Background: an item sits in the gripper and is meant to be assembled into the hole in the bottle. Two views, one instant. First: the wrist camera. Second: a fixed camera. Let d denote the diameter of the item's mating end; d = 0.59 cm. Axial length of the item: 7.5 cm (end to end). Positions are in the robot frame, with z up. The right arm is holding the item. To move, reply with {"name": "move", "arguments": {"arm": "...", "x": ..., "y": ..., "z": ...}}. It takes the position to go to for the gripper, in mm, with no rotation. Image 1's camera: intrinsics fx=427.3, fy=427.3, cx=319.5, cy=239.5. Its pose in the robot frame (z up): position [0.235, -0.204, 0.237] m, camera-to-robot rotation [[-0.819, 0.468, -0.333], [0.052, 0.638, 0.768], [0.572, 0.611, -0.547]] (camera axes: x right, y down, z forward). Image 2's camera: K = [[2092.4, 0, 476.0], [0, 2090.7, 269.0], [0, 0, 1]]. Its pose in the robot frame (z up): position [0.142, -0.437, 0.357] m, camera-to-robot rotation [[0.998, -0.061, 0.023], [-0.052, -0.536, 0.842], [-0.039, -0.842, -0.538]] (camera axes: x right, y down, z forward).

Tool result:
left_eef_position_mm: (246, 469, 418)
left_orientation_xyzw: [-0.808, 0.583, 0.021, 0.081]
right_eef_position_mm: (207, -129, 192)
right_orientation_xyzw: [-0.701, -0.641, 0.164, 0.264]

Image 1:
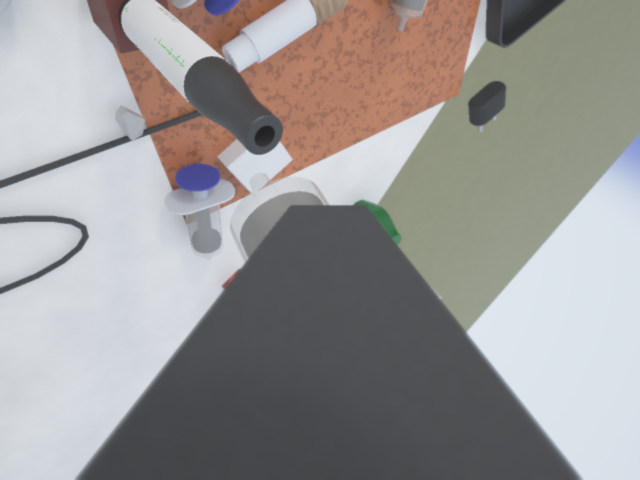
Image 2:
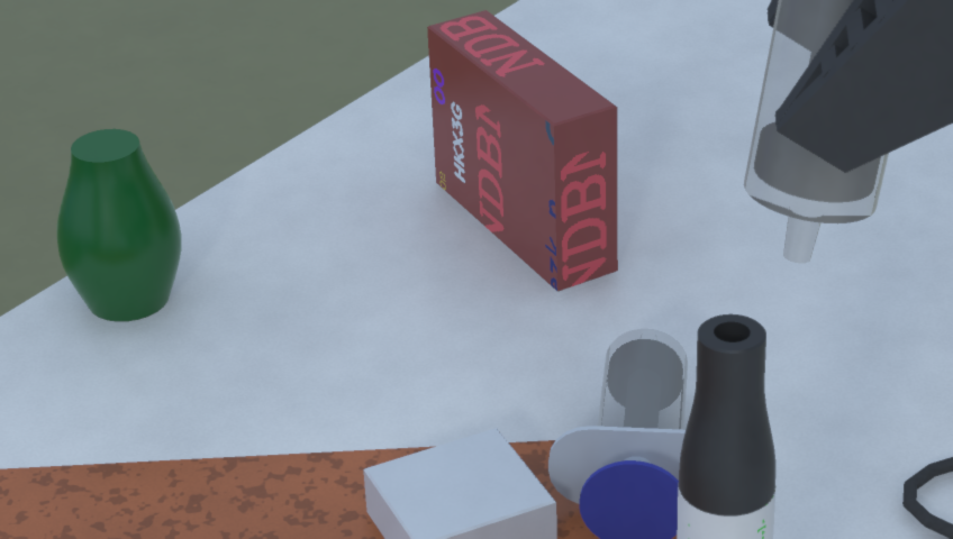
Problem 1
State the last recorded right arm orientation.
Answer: [-0.701, -0.641, 0.164, 0.264]
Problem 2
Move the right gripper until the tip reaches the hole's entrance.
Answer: {"name": "move", "arguments": {"arm": "right", "x": 196, "y": -128, "z": 176}}
